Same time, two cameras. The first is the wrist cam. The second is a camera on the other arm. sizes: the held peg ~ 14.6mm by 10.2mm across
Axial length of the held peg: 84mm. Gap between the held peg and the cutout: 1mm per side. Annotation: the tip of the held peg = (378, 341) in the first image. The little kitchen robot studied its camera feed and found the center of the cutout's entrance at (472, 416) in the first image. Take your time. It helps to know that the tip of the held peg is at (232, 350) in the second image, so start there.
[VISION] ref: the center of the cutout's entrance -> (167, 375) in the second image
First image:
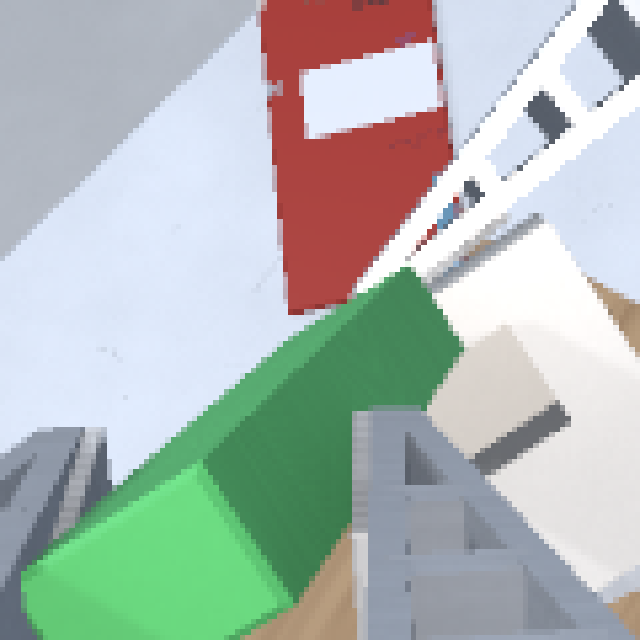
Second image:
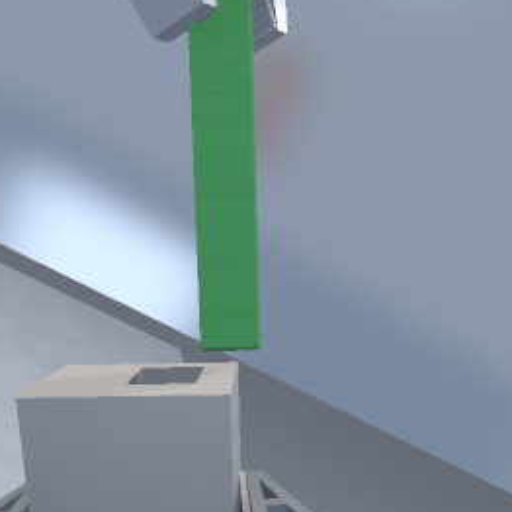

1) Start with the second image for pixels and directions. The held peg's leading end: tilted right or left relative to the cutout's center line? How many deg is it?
0.1 degrees left
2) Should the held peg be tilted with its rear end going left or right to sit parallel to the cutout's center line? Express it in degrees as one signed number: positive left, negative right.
+0.1
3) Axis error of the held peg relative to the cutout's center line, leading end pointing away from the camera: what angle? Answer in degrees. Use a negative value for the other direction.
-8.7
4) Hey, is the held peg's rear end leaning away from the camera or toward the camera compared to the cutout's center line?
Away
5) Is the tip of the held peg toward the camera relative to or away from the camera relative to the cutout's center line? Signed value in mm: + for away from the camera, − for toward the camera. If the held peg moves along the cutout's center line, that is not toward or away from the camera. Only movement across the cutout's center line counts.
+2
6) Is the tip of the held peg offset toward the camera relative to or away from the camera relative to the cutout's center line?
Away
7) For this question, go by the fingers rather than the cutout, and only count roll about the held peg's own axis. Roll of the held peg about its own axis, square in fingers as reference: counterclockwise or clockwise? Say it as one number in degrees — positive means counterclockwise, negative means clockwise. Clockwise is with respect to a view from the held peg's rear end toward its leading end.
+29.6
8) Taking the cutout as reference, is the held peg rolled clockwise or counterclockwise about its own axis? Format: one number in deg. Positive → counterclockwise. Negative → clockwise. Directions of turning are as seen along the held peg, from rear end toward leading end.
-1.1
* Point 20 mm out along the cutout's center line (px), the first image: (472, 443)
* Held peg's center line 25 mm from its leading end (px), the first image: (331, 392)
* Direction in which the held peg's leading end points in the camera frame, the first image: [0.12, -0.19, 0.97]
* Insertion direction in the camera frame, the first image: [0.00, -0.10, 1.00]
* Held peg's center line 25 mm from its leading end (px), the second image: (227, 211)
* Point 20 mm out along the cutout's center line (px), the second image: (161, 262)
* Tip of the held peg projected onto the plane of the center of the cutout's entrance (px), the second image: (232, 370)
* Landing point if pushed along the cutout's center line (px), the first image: (380, 338)
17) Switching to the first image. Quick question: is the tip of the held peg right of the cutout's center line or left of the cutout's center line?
Left
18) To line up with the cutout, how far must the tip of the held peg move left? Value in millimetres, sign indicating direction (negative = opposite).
-9
